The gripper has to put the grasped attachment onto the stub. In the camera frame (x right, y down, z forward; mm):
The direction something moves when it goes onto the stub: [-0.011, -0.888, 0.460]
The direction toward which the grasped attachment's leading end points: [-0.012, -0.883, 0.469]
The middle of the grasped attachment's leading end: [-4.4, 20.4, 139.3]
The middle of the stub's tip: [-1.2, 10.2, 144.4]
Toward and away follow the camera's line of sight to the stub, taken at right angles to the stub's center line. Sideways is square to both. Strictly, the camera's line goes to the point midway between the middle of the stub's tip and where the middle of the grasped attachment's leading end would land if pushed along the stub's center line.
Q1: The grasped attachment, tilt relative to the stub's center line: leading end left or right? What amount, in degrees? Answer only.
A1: 0.0°
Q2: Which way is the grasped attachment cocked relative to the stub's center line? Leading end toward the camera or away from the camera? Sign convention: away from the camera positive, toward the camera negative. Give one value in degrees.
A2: 0.6
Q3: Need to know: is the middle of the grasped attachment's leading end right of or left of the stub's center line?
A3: Left
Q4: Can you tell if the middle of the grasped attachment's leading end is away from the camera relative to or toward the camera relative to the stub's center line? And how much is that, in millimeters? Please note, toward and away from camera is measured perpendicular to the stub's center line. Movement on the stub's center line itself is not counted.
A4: Away, 0.2 mm
